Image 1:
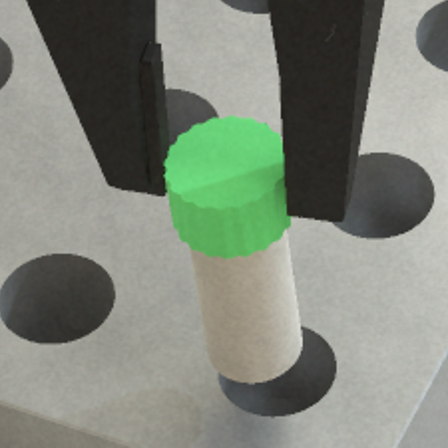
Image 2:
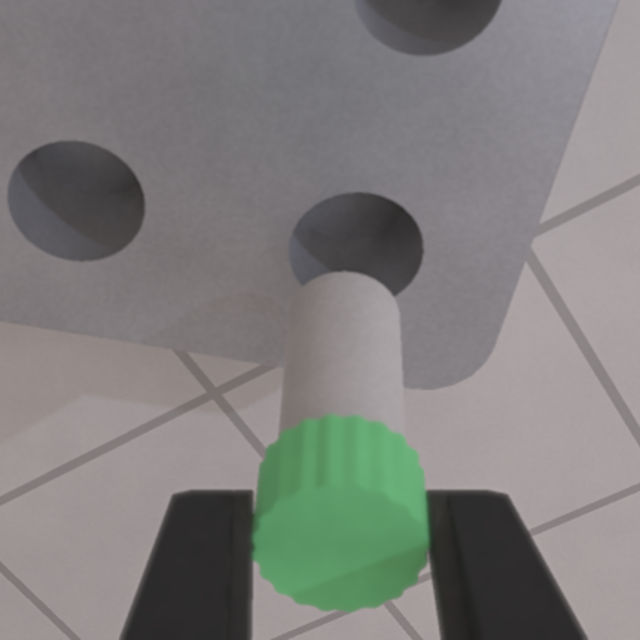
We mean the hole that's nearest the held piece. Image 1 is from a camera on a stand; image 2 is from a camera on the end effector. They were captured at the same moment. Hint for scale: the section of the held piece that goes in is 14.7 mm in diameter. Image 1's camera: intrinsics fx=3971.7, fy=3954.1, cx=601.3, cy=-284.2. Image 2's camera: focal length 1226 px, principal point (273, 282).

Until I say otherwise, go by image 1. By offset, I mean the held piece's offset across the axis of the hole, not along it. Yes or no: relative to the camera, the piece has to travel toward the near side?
No
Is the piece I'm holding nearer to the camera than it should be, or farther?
It's nearer than it should be.
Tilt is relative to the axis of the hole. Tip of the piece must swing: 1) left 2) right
1
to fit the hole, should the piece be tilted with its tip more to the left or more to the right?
left
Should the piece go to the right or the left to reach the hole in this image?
The right
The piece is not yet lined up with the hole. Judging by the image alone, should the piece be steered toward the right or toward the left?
Toward the right
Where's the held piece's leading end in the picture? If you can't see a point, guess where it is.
(255, 349)
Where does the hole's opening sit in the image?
(277, 369)
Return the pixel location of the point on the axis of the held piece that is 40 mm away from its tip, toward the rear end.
(228, 177)
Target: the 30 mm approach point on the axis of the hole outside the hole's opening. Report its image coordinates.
(266, 245)
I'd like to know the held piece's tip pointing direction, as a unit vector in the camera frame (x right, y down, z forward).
[0.04, 0.74, 0.67]
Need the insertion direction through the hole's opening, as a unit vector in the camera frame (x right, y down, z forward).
[0.00, 0.74, 0.67]
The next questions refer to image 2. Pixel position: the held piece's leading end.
(343, 314)
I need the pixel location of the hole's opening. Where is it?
(356, 251)
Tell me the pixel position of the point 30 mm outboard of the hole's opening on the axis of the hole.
(367, 383)
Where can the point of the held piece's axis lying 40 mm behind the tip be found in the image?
(340, 526)
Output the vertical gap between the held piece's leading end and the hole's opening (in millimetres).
9.5 mm
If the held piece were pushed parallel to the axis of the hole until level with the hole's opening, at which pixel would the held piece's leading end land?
(341, 276)
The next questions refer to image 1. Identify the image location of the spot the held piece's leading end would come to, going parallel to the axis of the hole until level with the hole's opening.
(259, 387)
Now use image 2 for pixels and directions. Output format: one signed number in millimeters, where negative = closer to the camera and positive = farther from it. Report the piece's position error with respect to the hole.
3.9
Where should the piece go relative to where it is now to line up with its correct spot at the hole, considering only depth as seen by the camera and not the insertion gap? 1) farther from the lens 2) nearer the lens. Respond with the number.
2
